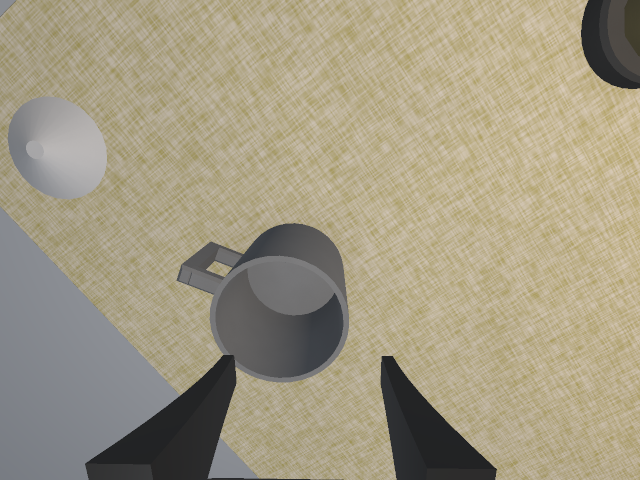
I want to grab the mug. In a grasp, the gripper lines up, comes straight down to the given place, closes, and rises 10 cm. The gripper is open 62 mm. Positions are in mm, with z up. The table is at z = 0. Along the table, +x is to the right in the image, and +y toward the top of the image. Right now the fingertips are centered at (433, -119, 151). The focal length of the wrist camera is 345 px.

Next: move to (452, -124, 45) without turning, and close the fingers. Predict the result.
It's held firmly, and lifts cleanly.
